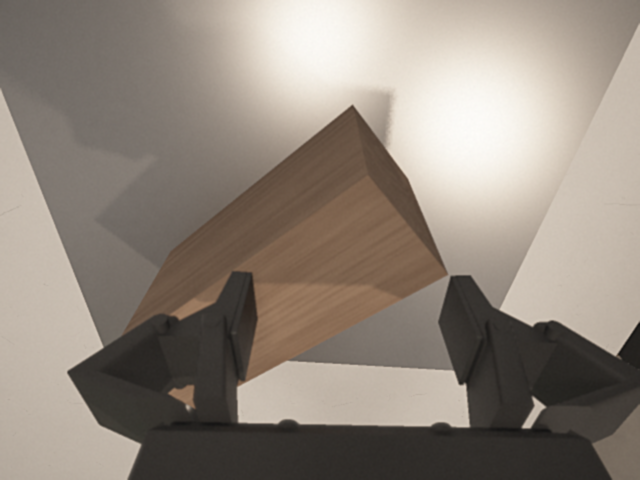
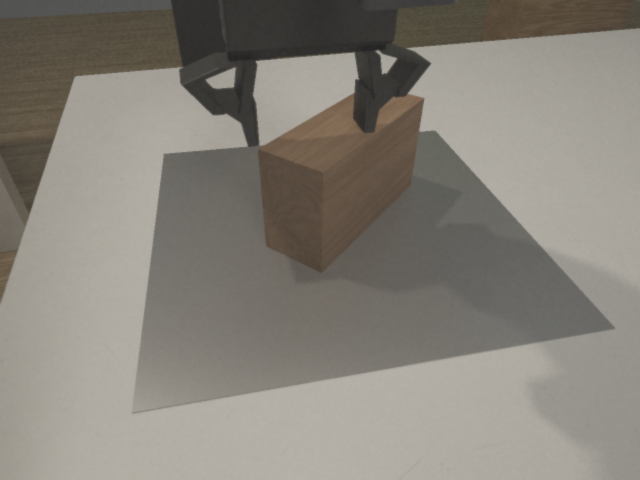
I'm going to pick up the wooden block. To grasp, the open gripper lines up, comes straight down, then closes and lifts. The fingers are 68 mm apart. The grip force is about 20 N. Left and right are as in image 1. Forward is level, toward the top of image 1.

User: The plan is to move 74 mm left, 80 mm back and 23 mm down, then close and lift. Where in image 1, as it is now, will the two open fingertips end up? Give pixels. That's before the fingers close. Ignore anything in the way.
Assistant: (138, 374) and (265, 376)

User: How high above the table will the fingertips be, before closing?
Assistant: 60 mm

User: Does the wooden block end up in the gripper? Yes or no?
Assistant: No

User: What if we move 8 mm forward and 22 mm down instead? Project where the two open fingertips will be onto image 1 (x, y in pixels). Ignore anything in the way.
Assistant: (262, 242) and (433, 245)

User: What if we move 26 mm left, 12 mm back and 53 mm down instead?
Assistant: (221, 239) and (358, 241)

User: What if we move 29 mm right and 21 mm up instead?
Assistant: (335, 343) and (552, 347)

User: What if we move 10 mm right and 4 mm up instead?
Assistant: (282, 303) and (474, 306)

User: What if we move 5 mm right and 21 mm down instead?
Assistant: (274, 260) and (441, 263)

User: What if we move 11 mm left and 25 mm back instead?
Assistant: (234, 342) and (403, 345)

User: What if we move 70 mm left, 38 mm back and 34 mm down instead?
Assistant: (133, 304) and (270, 306)

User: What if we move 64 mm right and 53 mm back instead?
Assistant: (412, 386) and (566, 389)
